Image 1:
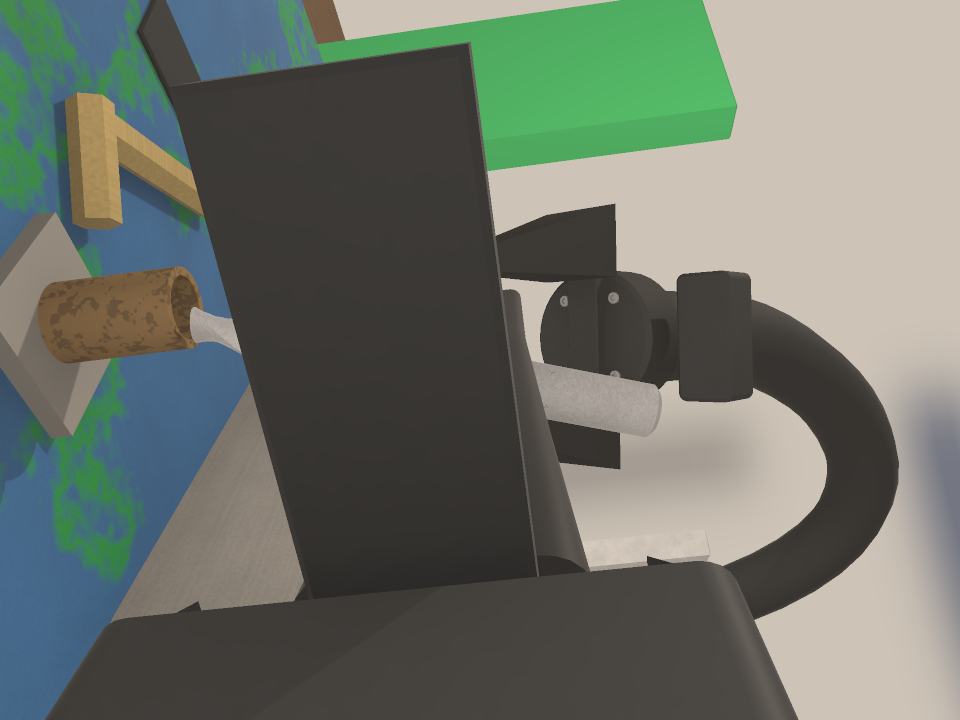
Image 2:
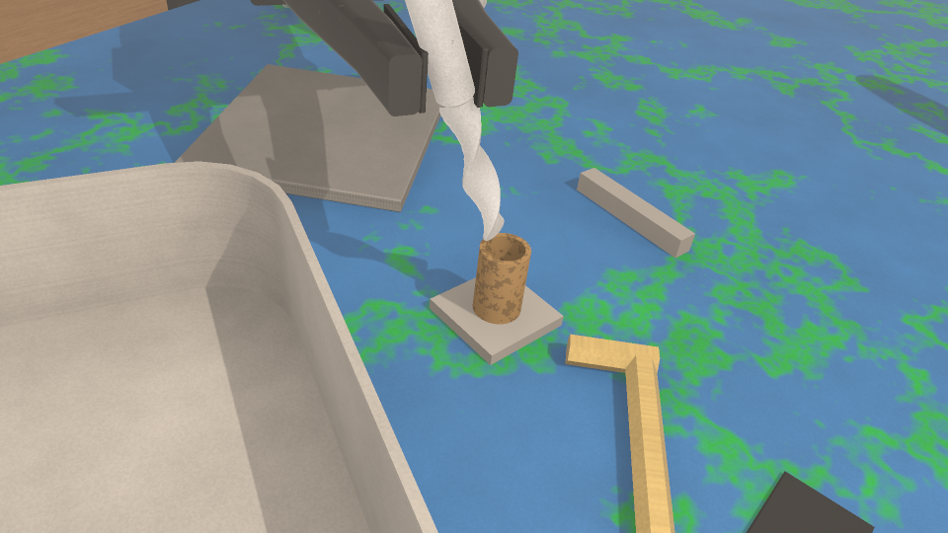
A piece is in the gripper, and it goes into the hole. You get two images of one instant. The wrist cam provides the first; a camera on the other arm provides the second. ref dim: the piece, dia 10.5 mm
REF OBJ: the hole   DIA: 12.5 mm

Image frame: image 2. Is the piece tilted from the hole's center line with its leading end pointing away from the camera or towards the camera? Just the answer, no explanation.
Away
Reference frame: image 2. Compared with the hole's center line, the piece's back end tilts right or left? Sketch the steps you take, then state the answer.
Leading end at (493, 228)
50 mm back along its center line: (455, 94)
If it were straight, that would be at (513, 76)
The difference has a component of 54.6 px left
At about 3.82 px/mm, that's 54.6 / 3.82 = 14.3 mm
Its back end leans asin(14.3 / 50) = 17° that way, so its leading end points right
Answer: Left
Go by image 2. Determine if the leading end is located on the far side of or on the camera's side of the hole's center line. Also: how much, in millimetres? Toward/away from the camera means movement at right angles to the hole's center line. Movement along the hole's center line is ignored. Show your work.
Image 2: leading end at (493, 228), hole at (505, 248)
Image 1: leading end at (195, 325), hole at (186, 307)
Let g be the gap along the axis, d the offset away from image 2's camera, and s the offset to the right in image 2
s ≈ -4.4 mm
In image 2 it looks 5.4 mm out along the axis: 0.8 g + 0.6 d + 0.01 s = 5.4
In image 1 it looks 1.1 mm out along the axis: 0.92 g - 0.39 d + 0.08 s = 1.1
Solving: g = 3.5 mm, d = 4.5 mm
Answer: Far side, 4.5 mm
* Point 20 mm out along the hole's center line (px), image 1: (287, 294)
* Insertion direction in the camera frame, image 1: [-0.99, 0.12, 0.06]
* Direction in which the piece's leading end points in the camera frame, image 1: [-0.98, -0.19, -0.09]
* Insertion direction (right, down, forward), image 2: [-0.09, 0.77, 0.63]
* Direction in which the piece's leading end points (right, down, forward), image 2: [0.22, 0.66, 0.72]
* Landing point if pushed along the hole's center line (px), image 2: (492, 237)
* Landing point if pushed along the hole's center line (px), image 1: (177, 327)
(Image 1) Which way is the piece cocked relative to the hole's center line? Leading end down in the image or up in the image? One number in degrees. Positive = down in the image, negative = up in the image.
-18
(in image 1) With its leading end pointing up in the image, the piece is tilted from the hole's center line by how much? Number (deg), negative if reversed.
18
